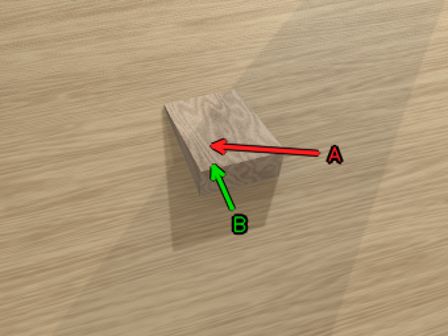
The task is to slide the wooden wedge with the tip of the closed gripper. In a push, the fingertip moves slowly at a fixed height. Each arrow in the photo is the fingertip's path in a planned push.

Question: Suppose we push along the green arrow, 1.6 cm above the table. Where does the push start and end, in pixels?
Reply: From (232, 208) to (213, 166)

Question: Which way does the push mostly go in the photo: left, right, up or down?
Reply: up

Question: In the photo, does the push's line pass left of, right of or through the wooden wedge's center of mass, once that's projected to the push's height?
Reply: Left of it

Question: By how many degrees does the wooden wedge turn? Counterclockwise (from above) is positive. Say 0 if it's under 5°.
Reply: -12
